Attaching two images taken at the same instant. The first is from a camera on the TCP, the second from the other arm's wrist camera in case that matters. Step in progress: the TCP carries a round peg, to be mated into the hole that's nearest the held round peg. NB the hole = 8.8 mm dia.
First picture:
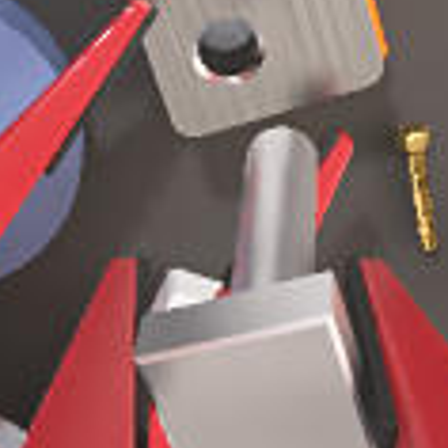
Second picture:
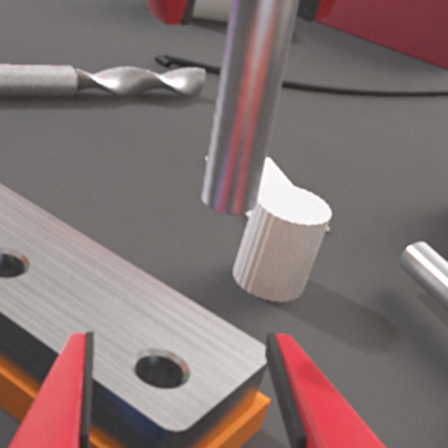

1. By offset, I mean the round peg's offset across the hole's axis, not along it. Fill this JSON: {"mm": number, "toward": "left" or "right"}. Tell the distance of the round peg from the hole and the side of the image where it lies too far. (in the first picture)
{"mm": 5, "toward": "right"}
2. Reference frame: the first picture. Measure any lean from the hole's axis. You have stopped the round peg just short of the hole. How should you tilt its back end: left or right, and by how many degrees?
Right, 7°
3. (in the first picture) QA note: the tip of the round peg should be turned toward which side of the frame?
Left
